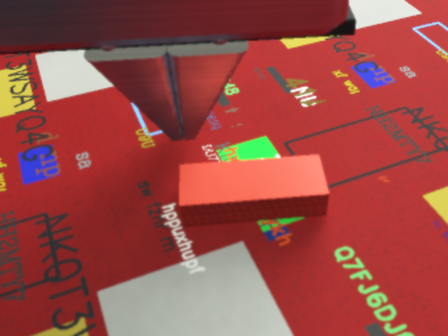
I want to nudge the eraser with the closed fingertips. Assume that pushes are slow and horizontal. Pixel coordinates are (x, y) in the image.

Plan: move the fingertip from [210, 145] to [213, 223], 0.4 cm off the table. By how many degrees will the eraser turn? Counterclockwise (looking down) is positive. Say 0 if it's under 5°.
56
